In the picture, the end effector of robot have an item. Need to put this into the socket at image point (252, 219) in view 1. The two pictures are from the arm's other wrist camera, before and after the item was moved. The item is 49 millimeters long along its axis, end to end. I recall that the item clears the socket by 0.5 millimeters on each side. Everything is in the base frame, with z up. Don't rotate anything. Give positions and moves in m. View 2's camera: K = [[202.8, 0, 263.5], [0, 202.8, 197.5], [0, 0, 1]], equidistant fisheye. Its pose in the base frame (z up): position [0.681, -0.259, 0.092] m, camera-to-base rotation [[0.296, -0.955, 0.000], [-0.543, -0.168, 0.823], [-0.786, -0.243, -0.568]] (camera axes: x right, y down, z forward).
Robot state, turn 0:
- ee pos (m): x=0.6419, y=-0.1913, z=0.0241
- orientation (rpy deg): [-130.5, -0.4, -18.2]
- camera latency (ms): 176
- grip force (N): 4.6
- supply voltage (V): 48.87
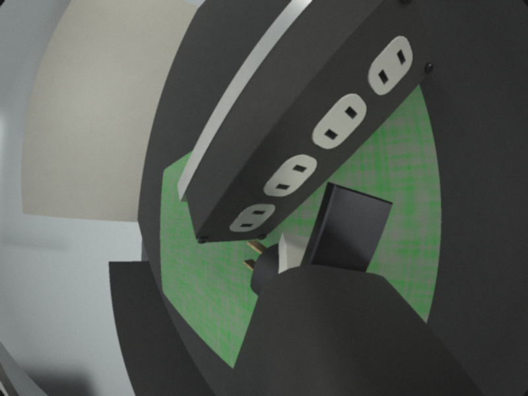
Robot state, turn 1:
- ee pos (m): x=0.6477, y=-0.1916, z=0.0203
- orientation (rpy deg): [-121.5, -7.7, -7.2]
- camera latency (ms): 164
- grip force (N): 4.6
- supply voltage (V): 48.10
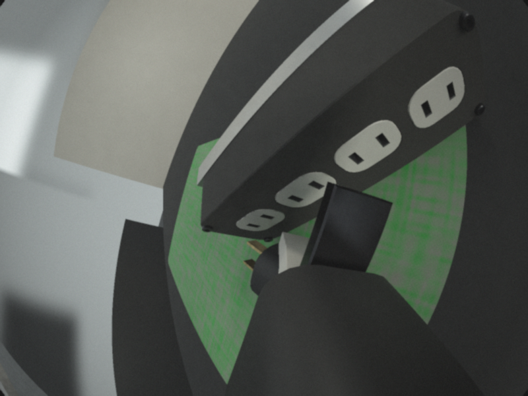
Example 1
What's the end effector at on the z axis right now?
0.0203

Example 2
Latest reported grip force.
4.6 N

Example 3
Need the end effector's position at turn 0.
x=0.6419, y=-0.1913, z=0.0241
